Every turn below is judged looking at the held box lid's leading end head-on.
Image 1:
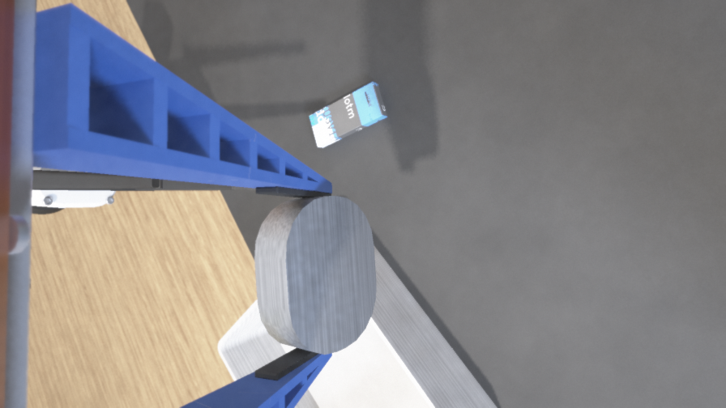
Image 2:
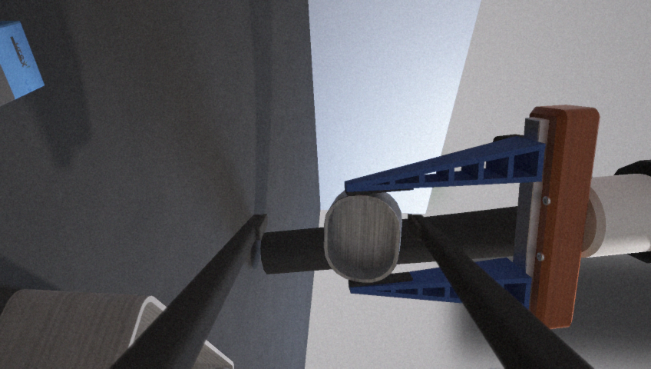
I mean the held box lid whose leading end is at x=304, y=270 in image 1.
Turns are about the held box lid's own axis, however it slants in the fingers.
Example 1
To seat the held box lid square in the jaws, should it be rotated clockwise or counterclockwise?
counterclockwise
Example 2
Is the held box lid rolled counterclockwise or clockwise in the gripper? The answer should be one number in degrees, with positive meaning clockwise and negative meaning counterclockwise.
4
